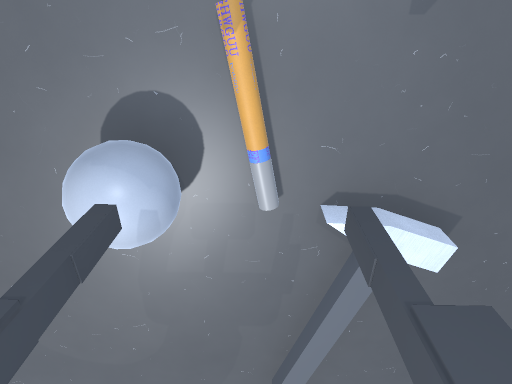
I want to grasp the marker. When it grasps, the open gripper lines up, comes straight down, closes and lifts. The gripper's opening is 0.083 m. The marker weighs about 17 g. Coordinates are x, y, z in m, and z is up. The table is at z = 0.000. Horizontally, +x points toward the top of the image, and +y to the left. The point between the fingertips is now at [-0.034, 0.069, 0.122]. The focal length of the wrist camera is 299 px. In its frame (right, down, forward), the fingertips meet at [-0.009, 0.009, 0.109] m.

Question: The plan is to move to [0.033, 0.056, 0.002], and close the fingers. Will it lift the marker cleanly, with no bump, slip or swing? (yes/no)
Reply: yes

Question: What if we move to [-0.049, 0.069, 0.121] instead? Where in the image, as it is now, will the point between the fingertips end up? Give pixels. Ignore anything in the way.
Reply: [233, 249]

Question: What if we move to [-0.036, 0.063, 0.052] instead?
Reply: [252, 156]

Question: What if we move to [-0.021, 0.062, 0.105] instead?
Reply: [250, 166]

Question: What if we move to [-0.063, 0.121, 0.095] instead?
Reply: [133, 236]

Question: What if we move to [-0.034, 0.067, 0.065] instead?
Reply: [244, 161]

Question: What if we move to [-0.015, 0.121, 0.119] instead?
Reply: [80, 165]

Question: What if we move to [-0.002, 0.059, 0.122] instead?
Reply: [258, 131]

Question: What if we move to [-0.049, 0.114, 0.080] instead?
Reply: [153, 198]
